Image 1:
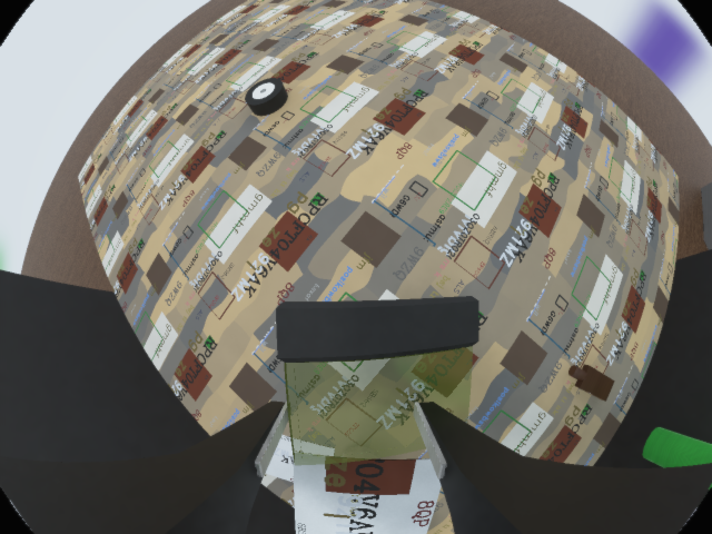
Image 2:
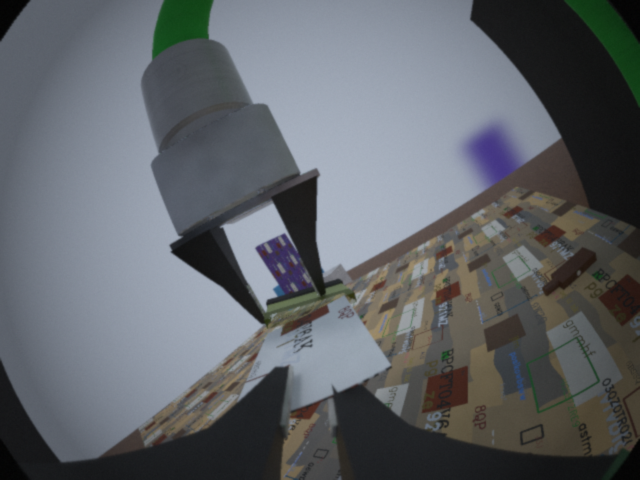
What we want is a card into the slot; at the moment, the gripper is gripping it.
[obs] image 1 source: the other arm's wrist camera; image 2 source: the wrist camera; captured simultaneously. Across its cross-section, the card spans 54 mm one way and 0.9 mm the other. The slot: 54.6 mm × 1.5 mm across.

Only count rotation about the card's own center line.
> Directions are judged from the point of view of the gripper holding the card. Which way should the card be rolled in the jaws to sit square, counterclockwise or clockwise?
clockwise

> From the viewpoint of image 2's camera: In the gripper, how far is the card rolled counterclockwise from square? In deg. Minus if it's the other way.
27

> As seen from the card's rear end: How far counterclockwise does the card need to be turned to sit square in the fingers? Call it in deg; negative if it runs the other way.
-27
